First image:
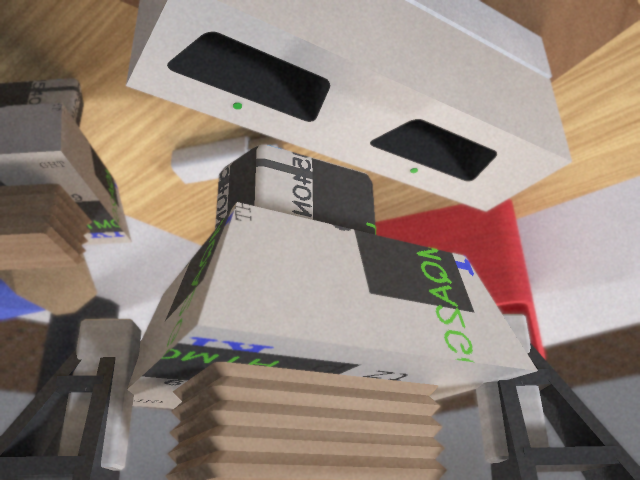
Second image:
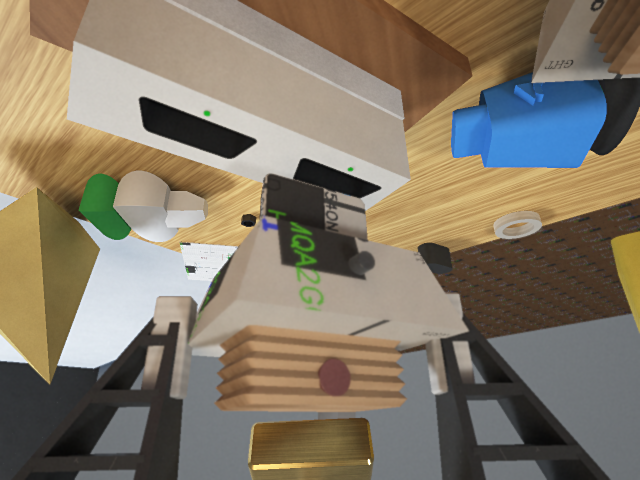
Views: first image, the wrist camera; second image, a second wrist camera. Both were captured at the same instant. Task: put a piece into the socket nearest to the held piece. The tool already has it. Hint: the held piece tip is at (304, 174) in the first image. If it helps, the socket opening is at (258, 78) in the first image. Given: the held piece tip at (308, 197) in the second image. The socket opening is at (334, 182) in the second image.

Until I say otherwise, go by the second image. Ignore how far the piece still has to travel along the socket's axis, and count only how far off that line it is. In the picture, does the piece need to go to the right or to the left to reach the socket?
It needs to go to the right.
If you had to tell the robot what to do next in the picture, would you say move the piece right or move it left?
I'd say move it right.
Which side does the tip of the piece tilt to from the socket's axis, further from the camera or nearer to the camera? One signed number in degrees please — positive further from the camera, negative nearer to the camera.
1
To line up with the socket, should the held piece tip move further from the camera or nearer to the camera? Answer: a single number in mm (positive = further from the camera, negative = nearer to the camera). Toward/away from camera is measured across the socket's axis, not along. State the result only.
14.1
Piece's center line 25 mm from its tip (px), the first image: (304, 282)
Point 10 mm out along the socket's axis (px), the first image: (257, 116)
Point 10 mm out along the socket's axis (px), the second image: (335, 206)
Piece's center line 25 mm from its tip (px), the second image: (309, 270)
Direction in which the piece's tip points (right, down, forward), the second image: [-0.02, -0.89, 0.45]
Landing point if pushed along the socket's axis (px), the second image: (309, 159)
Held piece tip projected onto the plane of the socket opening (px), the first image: (303, 120)
